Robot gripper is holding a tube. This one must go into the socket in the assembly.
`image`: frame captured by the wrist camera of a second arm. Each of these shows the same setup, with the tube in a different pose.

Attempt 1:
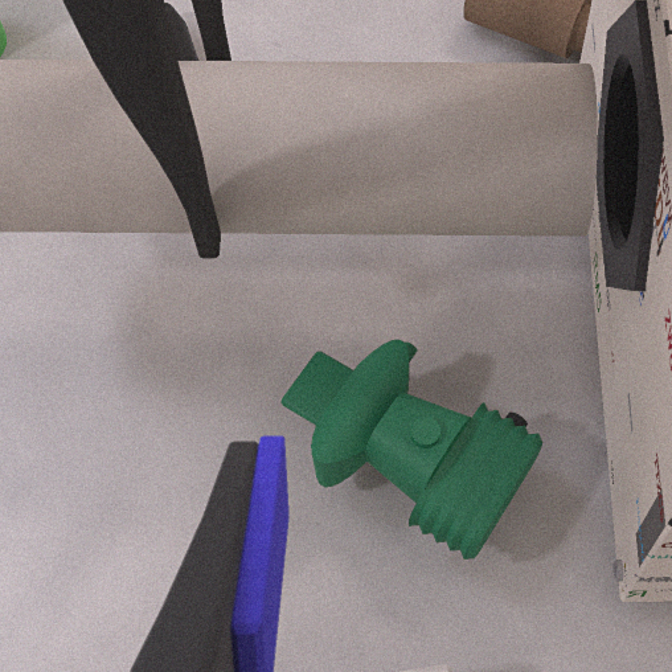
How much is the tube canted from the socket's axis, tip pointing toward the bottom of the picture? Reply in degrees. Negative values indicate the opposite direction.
1
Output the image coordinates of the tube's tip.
(586, 150)
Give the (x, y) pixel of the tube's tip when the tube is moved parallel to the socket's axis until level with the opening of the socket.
(615, 150)
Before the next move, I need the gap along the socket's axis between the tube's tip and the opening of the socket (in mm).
6.0

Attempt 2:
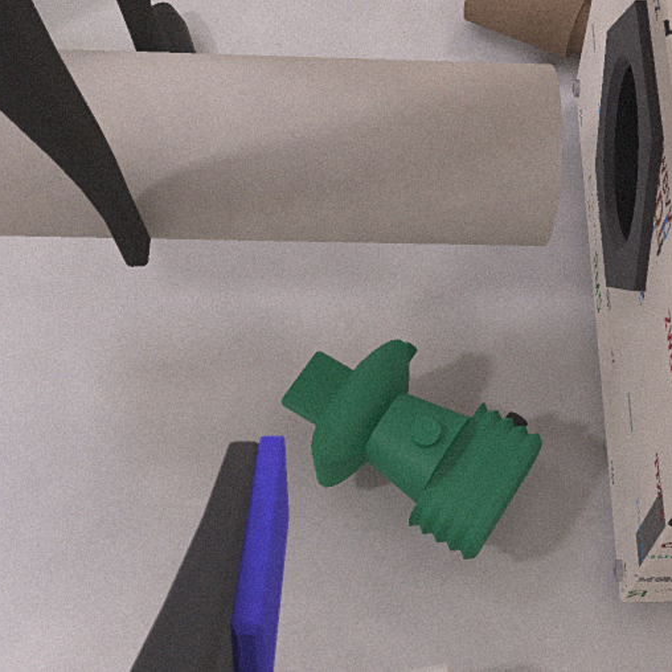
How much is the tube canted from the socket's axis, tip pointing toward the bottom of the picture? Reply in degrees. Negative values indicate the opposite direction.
2
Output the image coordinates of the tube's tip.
(546, 156)
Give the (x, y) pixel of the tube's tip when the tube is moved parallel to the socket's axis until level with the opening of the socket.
(626, 155)
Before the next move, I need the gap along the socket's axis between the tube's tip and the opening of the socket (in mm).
16.0

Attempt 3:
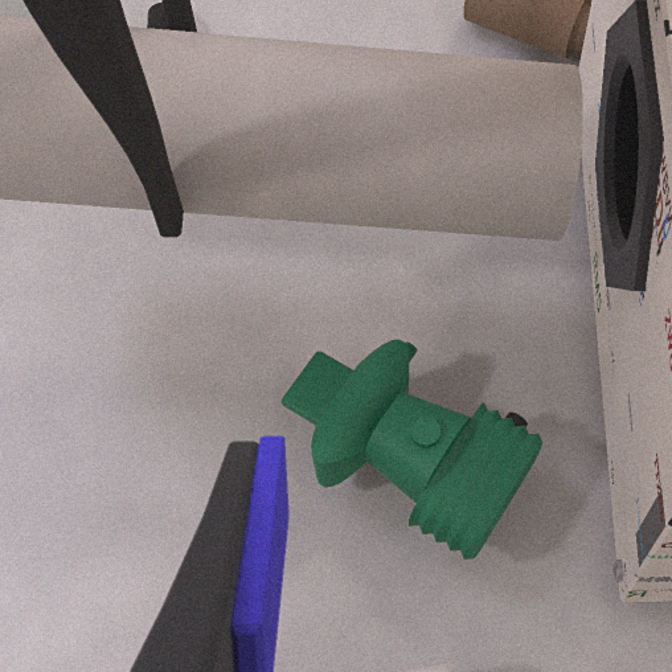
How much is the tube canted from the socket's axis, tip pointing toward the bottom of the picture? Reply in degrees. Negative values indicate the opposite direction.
5
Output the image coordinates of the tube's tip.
(564, 153)
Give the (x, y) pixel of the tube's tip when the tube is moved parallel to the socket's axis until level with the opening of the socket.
(619, 153)
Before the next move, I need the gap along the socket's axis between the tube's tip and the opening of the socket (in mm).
11.3

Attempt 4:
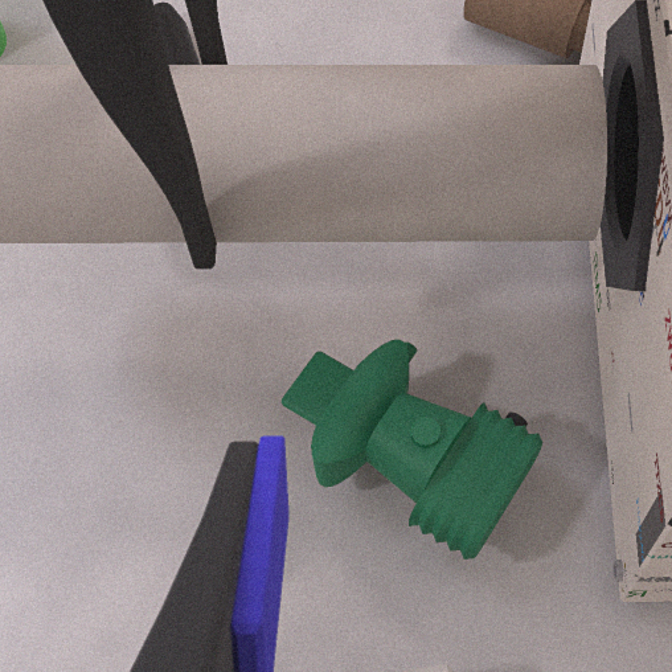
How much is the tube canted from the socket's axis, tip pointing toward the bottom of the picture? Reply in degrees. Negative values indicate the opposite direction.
0
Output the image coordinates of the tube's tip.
(592, 153)
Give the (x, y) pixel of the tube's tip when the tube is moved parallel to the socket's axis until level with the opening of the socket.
(619, 153)
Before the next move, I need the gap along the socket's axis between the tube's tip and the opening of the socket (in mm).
5.6

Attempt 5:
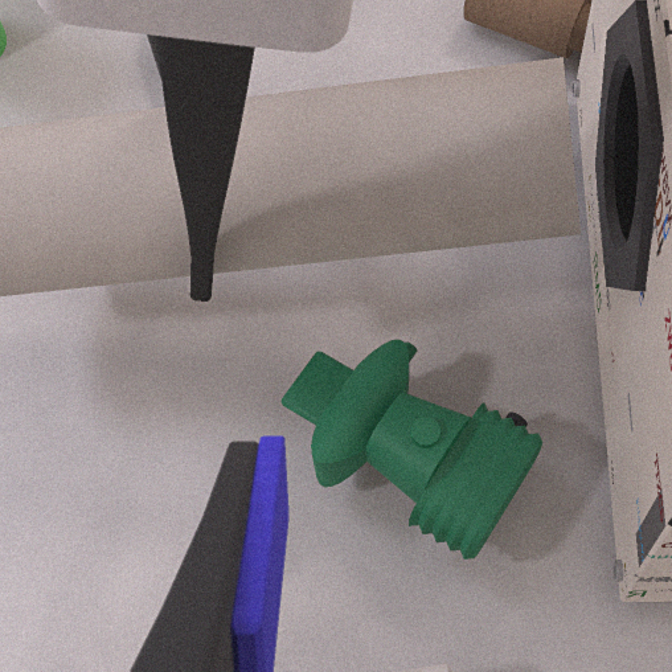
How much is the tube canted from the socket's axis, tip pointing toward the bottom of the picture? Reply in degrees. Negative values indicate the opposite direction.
-6
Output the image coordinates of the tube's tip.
(572, 146)
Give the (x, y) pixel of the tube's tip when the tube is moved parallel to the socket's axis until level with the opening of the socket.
(621, 146)
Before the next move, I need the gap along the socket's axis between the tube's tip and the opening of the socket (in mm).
10.1

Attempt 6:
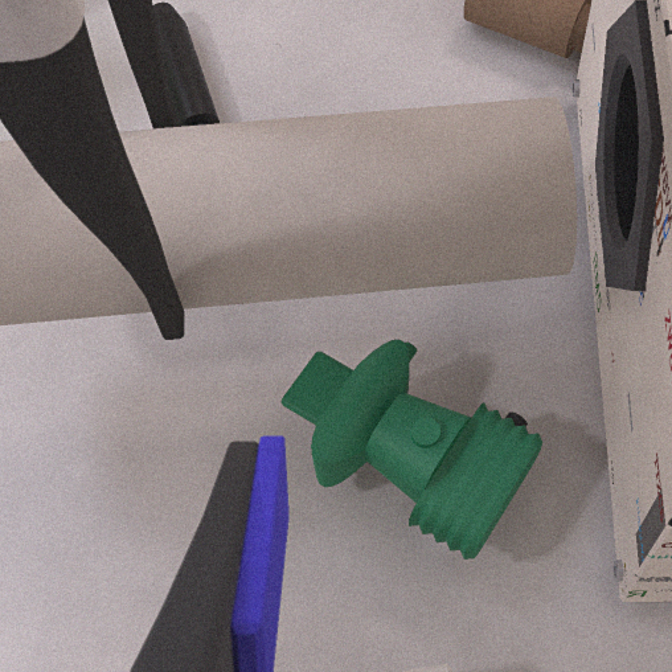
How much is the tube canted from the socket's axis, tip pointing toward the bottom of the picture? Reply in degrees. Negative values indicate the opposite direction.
-5
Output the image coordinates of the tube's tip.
(559, 186)
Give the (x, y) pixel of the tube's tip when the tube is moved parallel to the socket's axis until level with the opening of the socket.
(623, 186)
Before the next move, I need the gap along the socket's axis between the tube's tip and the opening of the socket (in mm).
13.0

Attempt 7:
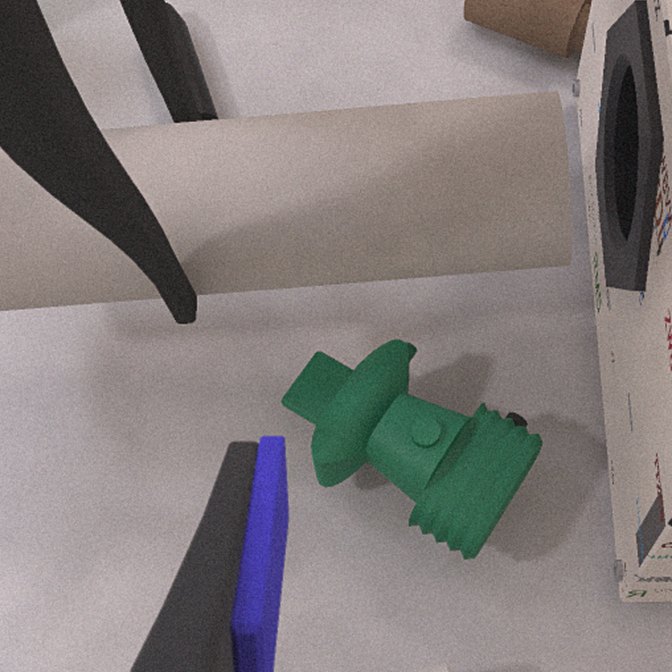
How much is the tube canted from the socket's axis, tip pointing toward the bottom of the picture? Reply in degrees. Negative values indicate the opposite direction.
-5
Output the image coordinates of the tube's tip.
(562, 178)
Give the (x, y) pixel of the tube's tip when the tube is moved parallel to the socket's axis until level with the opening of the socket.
(619, 178)
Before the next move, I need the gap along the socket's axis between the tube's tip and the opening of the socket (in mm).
11.7
